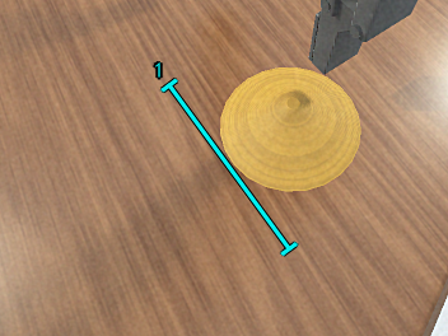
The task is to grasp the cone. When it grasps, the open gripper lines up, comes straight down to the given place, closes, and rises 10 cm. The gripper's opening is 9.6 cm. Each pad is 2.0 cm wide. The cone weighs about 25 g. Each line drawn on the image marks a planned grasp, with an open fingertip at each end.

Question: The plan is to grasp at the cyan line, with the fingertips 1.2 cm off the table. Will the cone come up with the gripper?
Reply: No
